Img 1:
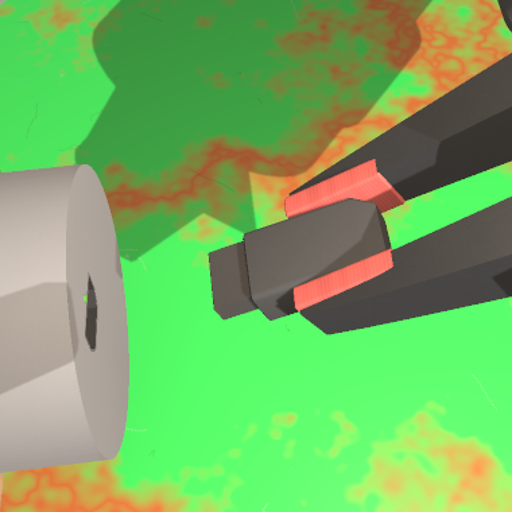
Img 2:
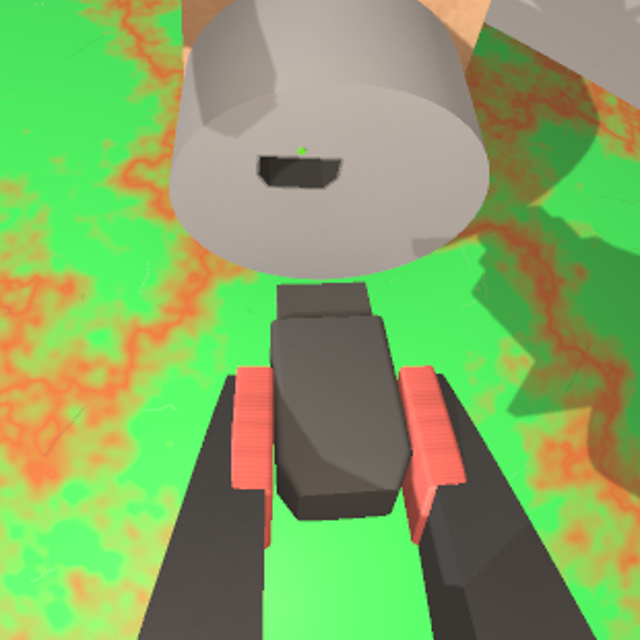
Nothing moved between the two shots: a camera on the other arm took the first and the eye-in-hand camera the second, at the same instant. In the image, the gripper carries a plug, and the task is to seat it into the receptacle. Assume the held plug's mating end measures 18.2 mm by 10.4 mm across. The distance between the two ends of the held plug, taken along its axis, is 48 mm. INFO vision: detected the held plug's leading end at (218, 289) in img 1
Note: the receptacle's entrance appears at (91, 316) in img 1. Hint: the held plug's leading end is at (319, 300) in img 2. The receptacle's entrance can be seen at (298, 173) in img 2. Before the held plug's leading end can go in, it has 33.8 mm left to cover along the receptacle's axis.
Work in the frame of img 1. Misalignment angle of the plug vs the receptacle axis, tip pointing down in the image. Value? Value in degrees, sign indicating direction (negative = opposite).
11
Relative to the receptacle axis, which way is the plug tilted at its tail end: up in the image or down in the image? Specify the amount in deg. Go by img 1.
Up, 11 degrees
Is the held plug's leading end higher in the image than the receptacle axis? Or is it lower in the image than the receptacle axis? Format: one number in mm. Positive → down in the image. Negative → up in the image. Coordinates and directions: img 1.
-3.2
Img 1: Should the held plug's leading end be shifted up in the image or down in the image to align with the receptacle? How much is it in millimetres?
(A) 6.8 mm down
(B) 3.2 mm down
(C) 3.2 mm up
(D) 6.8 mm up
B
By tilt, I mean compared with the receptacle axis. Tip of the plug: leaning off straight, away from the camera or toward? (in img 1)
Away
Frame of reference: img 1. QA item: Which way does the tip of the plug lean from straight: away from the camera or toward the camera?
The tip leans 14° away from the camera.
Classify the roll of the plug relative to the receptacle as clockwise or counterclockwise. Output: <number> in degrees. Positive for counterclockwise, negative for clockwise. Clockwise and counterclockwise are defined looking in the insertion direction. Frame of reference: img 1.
3
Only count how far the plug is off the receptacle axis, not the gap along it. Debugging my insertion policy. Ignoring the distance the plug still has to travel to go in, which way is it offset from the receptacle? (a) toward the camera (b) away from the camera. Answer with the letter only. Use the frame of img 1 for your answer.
b
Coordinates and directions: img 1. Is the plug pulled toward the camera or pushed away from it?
pushed
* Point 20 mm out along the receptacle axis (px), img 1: (167, 307)
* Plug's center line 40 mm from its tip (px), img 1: (357, 244)
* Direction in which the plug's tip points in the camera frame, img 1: [-0.94, 0.32, 0.16]
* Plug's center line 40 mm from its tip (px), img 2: (342, 466)
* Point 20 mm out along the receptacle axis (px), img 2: (299, 244)
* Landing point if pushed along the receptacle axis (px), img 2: (314, 174)
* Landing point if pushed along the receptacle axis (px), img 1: (92, 303)
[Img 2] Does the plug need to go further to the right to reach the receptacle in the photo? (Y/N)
N
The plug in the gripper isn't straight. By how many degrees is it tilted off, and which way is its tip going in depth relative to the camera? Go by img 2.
17°, tip away from the camera
